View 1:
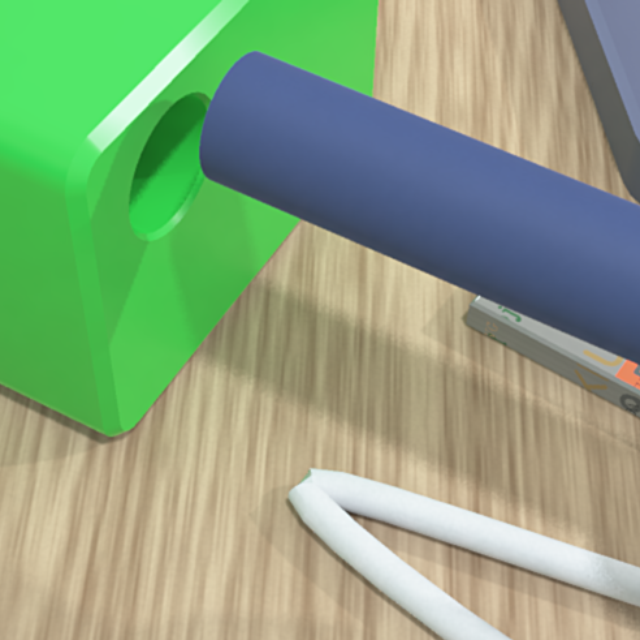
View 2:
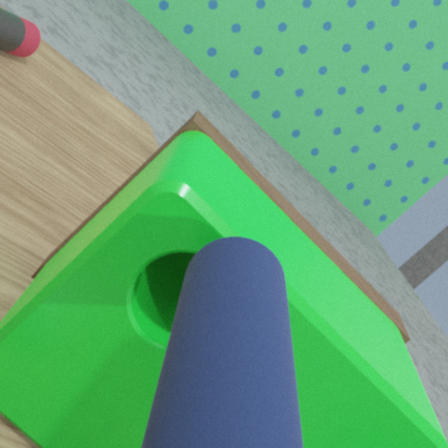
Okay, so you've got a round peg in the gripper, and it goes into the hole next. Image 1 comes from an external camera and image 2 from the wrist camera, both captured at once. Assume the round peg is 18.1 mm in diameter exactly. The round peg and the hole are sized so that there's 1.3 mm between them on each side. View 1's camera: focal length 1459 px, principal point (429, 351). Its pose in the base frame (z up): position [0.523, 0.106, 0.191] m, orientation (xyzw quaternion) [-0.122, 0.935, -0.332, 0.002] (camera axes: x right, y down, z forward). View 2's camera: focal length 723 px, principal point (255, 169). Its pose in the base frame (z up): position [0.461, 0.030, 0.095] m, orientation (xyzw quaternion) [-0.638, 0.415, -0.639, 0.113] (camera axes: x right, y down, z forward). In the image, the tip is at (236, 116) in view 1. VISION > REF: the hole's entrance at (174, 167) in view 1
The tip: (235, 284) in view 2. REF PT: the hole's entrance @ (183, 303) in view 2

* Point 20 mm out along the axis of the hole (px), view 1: (298, 221)
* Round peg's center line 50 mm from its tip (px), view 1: (582, 261)
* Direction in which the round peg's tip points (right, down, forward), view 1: [-0.89, -0.40, 0.23]
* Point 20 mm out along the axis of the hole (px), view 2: (171, 352)
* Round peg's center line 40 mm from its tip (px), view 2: (226, 407)
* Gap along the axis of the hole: 10 mm
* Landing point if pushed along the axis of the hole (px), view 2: (236, 265)
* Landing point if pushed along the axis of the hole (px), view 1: (174, 90)
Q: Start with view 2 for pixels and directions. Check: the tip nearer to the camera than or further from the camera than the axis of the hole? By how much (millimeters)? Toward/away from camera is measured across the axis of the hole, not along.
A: Nearer, 9 mm
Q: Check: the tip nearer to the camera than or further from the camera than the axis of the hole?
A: Nearer
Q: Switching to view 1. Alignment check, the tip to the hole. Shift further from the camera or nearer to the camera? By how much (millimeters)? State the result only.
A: Further, 9 mm
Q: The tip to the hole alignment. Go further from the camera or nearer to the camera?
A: Further
